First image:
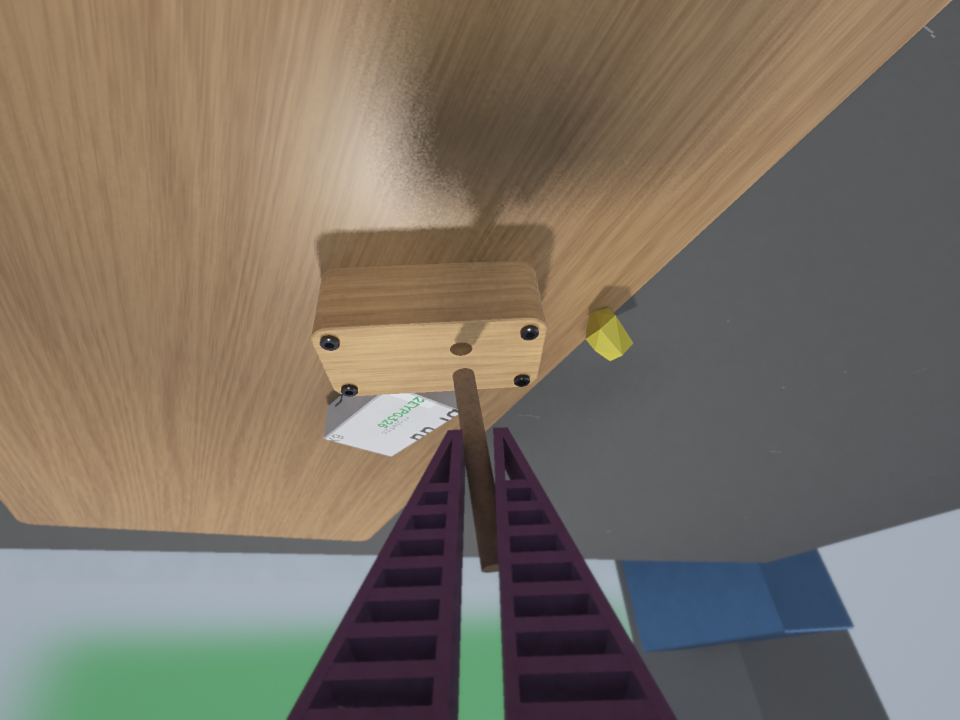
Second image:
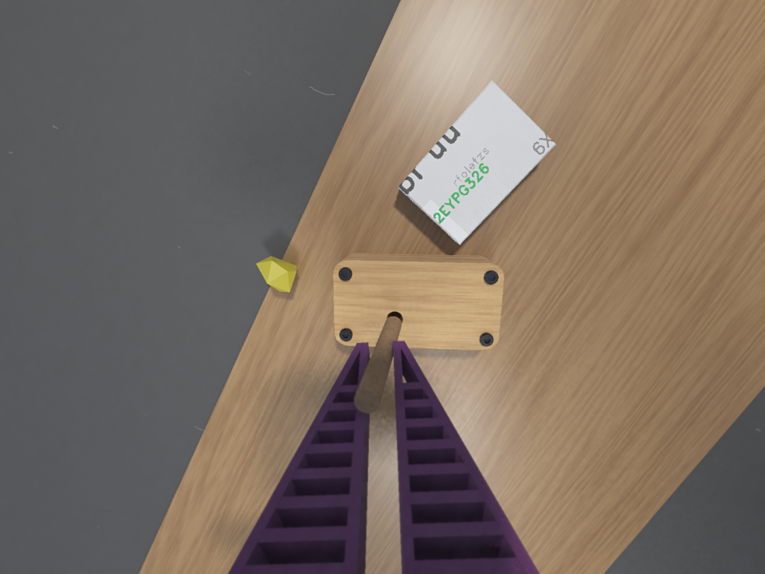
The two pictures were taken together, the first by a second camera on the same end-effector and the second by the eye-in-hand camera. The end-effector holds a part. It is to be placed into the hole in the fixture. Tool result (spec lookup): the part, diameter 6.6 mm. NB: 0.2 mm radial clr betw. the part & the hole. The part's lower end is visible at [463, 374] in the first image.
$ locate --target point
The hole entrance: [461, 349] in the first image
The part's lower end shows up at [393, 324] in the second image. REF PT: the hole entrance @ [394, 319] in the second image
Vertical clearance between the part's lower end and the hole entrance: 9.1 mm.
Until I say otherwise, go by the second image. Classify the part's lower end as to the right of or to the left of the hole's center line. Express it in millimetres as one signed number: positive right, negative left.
-0.3

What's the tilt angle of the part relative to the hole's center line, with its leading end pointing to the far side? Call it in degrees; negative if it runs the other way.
-3

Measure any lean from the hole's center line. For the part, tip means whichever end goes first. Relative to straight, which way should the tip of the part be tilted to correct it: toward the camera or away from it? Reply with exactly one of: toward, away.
away

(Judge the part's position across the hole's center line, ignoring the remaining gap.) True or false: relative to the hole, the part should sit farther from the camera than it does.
True

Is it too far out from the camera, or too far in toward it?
Too far in toward the camera, 0.8 mm.

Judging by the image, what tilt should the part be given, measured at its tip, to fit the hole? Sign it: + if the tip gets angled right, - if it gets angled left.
-4°

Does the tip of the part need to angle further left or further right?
Further left

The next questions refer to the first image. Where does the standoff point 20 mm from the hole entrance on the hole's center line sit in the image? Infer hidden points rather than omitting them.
[464, 405]

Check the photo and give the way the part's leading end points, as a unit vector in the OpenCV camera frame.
[-0.15, -0.78, 0.61]

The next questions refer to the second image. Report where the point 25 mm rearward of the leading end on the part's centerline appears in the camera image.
[384, 351]

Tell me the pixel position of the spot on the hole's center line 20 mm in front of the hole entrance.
[392, 335]

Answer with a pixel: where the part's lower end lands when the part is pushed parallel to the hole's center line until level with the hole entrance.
[394, 317]

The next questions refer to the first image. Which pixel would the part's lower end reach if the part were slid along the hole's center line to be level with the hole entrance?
[461, 350]

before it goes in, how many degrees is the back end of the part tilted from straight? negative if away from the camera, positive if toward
+3°

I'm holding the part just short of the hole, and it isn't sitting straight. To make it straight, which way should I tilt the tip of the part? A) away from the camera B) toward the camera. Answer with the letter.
B
